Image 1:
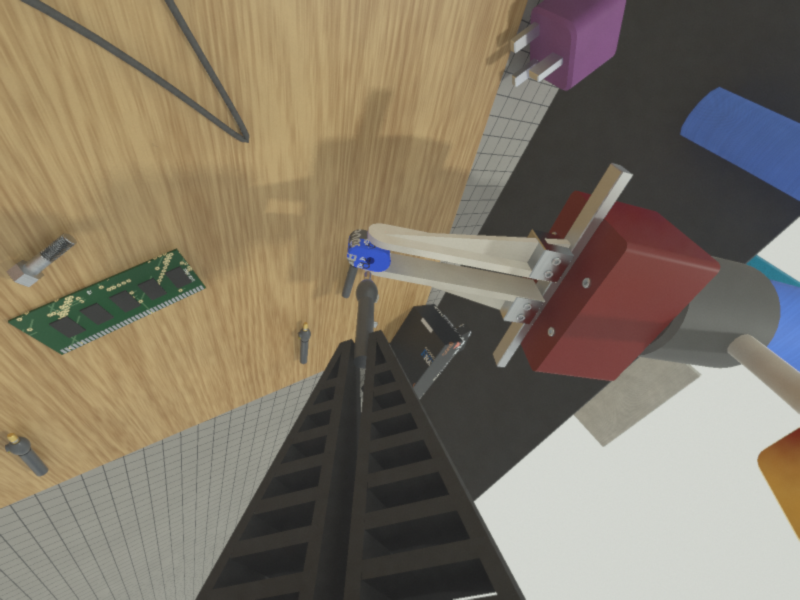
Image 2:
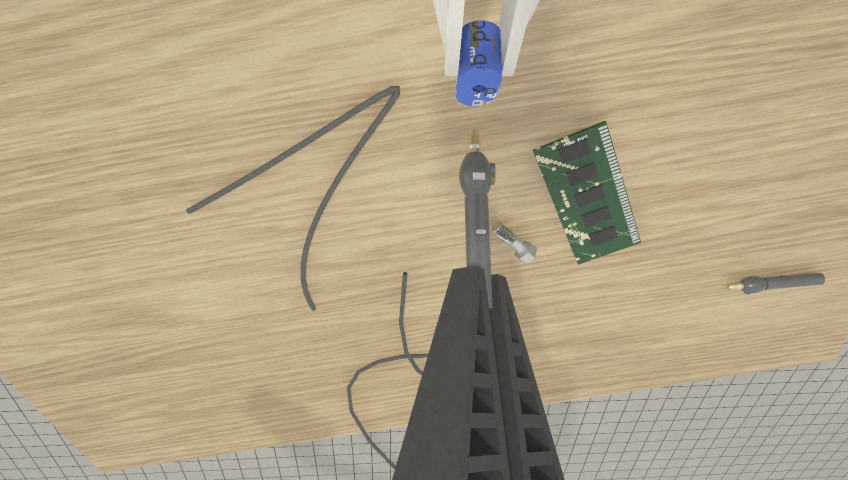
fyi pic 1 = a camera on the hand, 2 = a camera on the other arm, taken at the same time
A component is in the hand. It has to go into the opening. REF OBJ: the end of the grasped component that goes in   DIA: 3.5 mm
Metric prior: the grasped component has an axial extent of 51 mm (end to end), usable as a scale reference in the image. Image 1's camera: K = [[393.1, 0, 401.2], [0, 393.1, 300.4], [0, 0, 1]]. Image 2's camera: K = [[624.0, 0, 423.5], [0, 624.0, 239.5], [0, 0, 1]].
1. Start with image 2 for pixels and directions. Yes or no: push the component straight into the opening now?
No. Shift the component 1.7 mm right and 1.1 mm closer to the camera. Then push it straight in.
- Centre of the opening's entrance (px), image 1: (370, 260)
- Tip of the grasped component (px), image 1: (367, 273)
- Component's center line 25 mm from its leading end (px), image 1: (365, 310)
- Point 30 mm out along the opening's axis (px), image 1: (369, 301)
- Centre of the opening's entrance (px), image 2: (479, 88)
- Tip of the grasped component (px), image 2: (474, 130)
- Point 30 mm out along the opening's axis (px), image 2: (481, 185)
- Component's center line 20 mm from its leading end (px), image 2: (476, 196)
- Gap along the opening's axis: 12.8 mm
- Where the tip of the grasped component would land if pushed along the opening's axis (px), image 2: (473, 91)
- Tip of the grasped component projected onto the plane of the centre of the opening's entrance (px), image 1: (368, 257)
